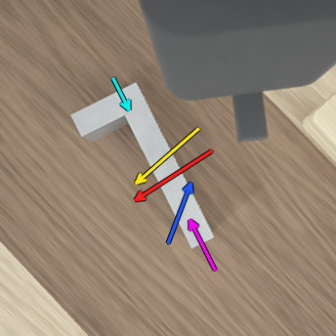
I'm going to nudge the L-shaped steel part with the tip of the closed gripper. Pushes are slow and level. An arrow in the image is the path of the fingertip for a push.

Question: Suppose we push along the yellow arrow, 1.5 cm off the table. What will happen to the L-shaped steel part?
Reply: It slides, and turns clockwise by about 30° (seen from above).
